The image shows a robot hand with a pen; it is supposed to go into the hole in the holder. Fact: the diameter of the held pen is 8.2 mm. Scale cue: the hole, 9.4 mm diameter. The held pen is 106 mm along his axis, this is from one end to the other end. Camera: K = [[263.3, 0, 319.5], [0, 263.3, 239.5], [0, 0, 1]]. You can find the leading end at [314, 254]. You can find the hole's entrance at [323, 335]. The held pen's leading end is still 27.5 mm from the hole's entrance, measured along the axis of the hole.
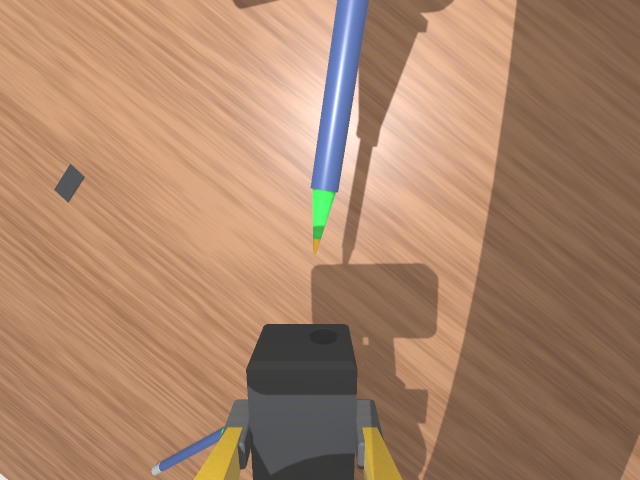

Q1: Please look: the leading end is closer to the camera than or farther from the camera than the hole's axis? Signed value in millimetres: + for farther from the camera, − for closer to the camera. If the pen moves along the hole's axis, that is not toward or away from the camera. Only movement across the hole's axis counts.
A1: -0.2
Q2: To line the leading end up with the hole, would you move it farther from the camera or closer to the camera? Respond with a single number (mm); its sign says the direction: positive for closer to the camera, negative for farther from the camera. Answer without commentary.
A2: -0.2
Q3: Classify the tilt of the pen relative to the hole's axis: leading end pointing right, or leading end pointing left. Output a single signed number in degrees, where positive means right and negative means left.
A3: -9
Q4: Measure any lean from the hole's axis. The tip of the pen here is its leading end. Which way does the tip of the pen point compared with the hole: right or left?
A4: Left
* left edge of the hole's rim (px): [309, 335]
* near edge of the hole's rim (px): [323, 343]
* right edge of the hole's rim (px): [337, 335]
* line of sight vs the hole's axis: 59°
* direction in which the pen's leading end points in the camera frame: [-0.15, 0.97, 0.18]
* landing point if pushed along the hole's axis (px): [314, 335]
